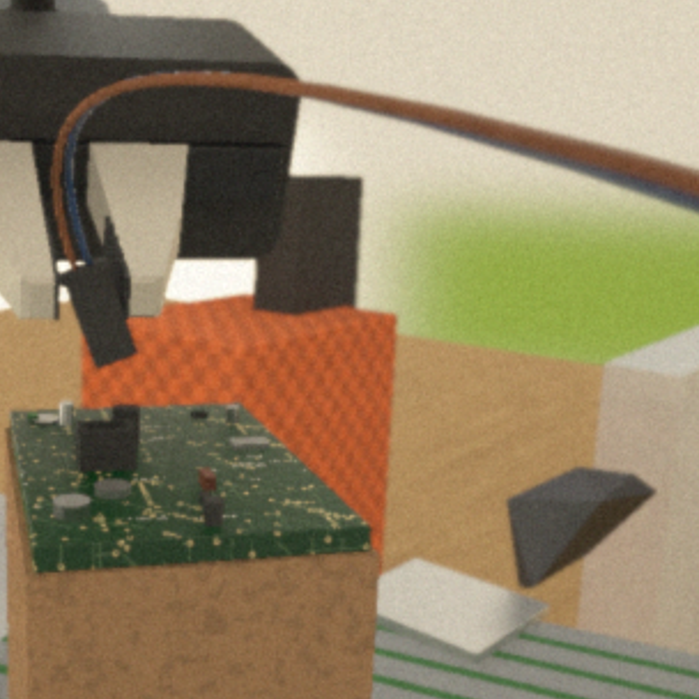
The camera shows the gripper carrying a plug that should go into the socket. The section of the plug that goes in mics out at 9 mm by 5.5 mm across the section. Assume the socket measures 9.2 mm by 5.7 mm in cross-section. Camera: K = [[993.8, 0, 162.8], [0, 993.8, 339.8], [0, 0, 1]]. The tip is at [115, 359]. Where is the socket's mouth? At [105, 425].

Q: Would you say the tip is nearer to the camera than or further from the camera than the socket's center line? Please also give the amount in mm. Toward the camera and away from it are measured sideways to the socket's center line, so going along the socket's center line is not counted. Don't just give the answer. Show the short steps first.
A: Tip at [115, 359], socket at [105, 425]
Gap along the axis ≈ 18.3 mm
Pushed straight in, it lands at [115, 445]
Its miss has a component of 20.1 px nearer to the camera
Scale that way ≈ 1.32 px/mm
Offset = 20.1 / 1.32 = 15.2 mm
Answer: 15.2 mm nearer
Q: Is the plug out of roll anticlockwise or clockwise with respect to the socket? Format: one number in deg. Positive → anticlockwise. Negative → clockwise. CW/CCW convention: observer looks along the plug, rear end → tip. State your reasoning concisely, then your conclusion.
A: Across its tip, its midline runs from [95, 367] to [136, 351]
Matched to the socket, that would run from [95, 367] to [136, 351]
So it's rolled about 0°
Answer: 0
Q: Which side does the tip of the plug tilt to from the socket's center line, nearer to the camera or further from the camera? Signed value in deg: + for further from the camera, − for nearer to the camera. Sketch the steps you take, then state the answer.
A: If it were straight, the plug would be seen about 78° from end-on
It's seen about 75° from end-on
Its rear end leans 78 - 75 = 3° nearer to the camera, so its tip points further from the camera
Answer: +3
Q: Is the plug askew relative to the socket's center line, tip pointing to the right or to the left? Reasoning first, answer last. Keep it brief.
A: Tip at [115, 359]
20 mm back along its center line: [82, 268]
If it were straight, that would be at [116, 261]
The difference has a component of 33.8 px to the left
At about 5.01 px/mm, that's 33.8 / 5.01 = 6.7 mm
Its rear end leans asin(6.7 / 20) = 20° that way, so its tip points to the right
Answer: Right
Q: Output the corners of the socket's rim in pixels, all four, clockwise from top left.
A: [83, 422], [124, 420], [128, 427], [86, 429]
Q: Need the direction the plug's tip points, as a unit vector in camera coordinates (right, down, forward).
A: [0.32, 0.91, 0.27]
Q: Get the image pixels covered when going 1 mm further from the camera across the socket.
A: 1.2
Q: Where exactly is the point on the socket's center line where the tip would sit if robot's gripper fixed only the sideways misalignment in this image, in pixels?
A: [106, 344]
